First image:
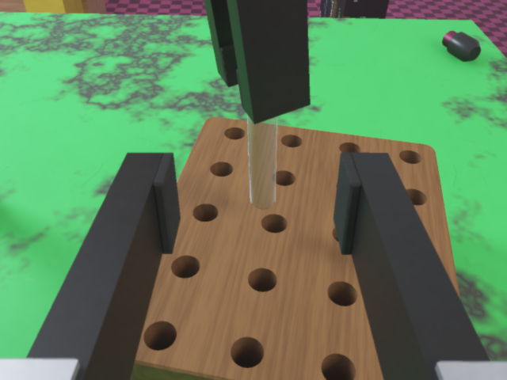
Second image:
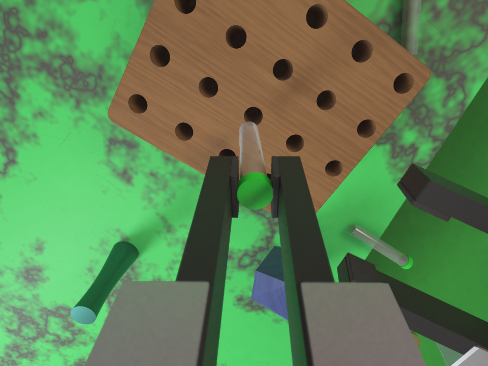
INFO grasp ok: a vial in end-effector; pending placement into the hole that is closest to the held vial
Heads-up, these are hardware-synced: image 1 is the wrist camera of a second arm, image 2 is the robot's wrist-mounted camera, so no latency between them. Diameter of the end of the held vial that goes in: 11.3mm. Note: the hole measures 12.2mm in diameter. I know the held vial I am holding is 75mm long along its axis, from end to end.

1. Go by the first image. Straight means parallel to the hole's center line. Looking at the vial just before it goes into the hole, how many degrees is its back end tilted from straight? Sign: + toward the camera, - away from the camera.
+5°
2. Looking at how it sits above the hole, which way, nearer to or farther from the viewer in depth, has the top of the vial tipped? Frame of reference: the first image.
Toward the viewer
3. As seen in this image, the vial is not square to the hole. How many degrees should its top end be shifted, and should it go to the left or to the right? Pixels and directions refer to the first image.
3 degrees, to the right
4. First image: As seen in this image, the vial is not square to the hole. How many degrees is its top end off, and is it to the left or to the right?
3 degrees, to the left
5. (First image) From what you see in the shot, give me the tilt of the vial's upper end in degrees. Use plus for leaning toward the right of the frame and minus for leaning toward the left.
-3°
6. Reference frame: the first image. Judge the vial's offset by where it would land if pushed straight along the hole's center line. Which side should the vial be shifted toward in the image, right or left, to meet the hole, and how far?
Right, 6 mm
